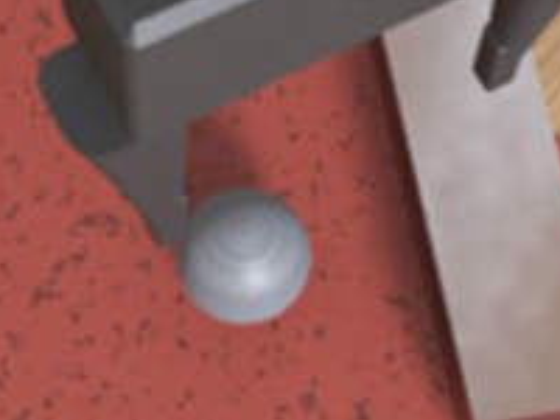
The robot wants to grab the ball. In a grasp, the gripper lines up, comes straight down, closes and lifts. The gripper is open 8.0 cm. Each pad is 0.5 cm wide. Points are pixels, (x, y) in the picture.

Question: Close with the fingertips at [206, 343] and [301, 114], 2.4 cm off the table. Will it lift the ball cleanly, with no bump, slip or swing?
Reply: Yes
